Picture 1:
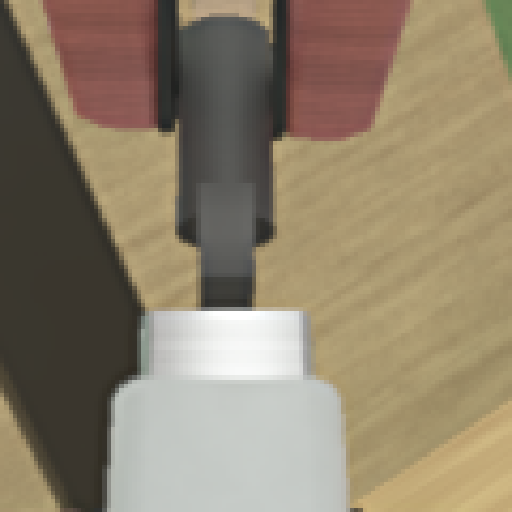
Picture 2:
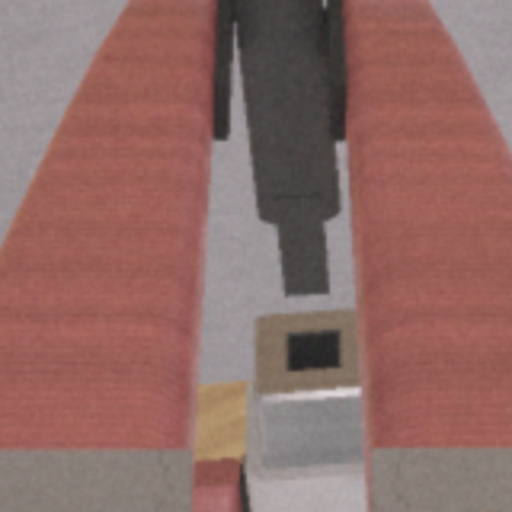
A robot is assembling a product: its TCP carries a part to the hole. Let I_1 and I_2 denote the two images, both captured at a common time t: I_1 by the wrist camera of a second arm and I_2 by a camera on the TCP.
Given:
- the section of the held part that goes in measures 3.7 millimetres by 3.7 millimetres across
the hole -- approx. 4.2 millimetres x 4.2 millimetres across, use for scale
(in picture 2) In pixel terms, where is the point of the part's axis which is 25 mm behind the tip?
(280, 30)
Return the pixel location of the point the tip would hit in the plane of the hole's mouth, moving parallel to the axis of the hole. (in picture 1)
(226, 373)
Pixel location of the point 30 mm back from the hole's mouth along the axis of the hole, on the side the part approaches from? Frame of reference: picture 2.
(283, 60)
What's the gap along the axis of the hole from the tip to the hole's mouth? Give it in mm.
7.7 mm
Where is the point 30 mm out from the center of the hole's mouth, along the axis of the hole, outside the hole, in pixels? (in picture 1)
(224, 109)
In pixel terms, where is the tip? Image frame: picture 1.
(226, 298)
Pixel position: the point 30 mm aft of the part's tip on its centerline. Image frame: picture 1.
(224, 53)
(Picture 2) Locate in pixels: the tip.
(306, 280)
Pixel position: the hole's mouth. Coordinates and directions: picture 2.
(313, 350)
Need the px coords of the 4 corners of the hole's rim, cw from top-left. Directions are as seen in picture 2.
(289, 334), (337, 331), (339, 365), (289, 369)
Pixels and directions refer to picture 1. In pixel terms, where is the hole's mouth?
(226, 372)
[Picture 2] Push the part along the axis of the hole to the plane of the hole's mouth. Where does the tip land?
(314, 349)
